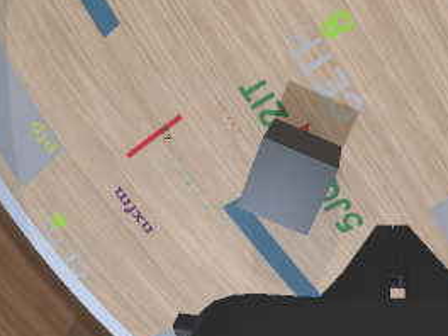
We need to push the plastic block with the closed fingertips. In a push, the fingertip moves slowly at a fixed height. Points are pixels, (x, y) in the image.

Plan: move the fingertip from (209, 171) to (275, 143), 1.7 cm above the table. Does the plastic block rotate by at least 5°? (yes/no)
yes
